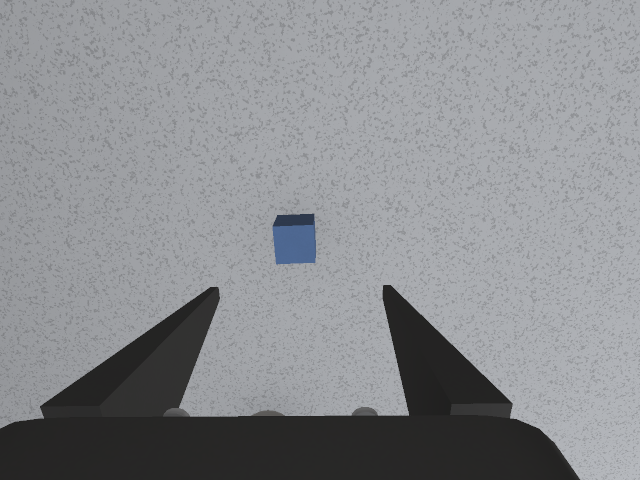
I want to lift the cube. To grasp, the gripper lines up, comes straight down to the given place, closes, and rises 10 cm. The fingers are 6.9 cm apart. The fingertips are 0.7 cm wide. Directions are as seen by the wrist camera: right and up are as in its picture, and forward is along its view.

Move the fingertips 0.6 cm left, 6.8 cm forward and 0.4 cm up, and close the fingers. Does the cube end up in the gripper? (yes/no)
no

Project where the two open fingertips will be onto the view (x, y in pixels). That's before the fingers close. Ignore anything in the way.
(240, 268) and (352, 267)

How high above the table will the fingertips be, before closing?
0.3 cm

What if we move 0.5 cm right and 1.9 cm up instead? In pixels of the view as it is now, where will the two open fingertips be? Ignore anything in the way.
(231, 247) and (395, 245)

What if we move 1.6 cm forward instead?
(228, 287) and (376, 286)

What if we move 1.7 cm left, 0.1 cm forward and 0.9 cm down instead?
(179, 312) and (341, 310)

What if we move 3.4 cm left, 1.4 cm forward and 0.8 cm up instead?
(154, 270) and (303, 268)

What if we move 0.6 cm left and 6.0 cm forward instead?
(237, 277) and (354, 276)

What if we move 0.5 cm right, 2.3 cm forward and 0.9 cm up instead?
(243, 266) and (385, 265)

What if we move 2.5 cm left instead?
(160, 292) and (323, 291)
